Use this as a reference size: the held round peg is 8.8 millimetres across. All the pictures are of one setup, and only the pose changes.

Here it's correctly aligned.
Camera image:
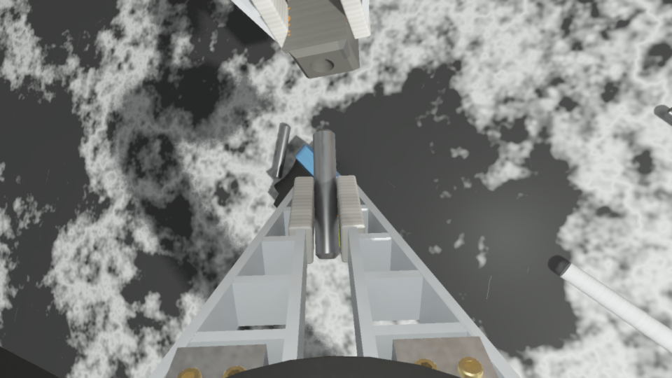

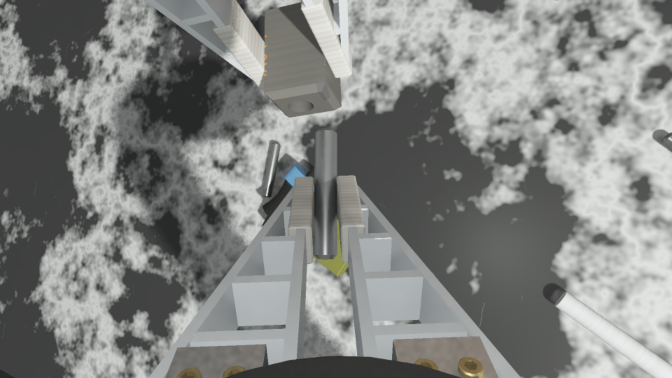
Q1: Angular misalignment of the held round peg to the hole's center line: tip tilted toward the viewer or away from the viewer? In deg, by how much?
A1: Toward, 3 degrees
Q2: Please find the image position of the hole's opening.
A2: [300, 106]

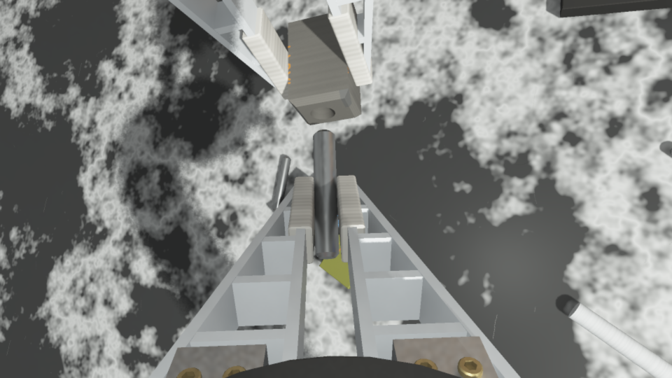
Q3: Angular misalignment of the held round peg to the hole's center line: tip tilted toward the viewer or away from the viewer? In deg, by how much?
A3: 0 degrees
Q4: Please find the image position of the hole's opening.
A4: [322, 113]

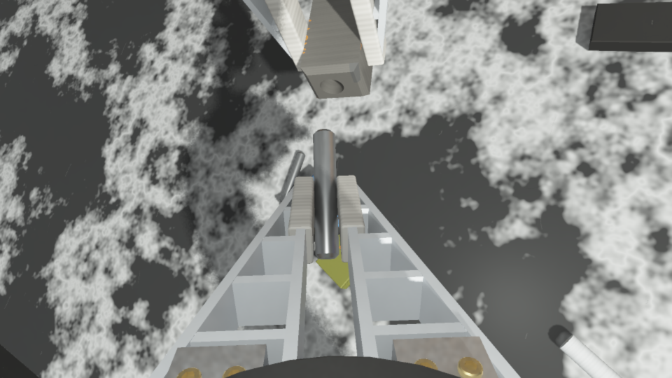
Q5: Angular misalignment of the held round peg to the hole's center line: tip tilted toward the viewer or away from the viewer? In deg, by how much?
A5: Toward, 5 degrees
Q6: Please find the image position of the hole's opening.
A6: [331, 86]

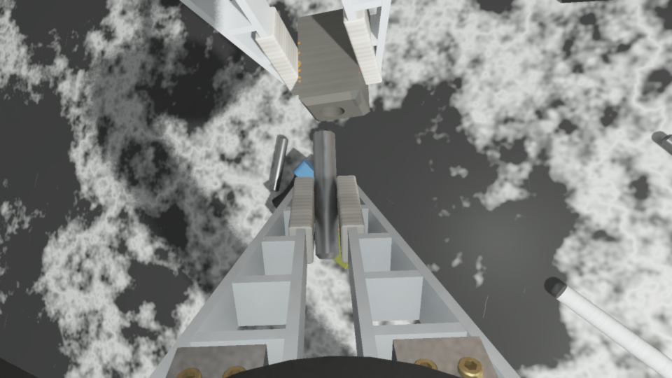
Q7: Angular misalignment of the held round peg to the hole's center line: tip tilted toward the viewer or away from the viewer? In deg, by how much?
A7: Away, 2 degrees
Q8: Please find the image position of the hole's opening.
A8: [332, 111]

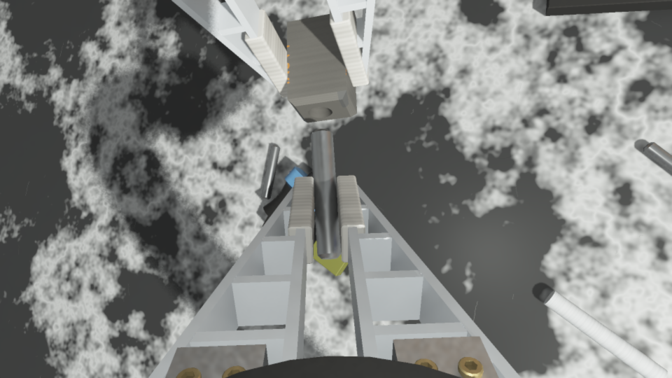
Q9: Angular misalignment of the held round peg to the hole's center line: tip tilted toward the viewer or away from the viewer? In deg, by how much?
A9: 0 degrees
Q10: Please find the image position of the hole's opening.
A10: [320, 112]

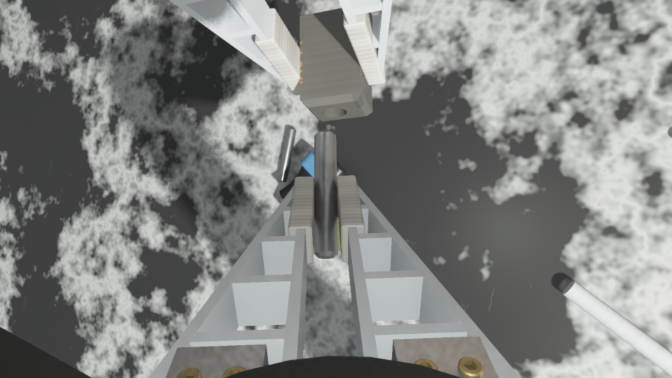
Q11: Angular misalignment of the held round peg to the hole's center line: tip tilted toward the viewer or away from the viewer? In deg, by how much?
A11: Away, 8 degrees
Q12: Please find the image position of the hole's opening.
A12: [334, 112]

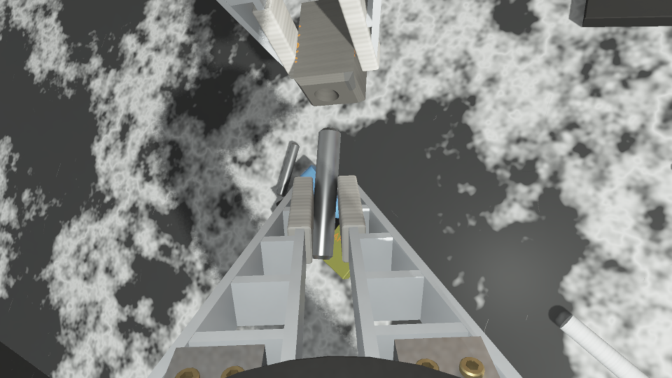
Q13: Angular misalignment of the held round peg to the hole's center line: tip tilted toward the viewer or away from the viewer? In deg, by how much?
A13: Toward, 9 degrees
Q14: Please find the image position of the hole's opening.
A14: [326, 95]
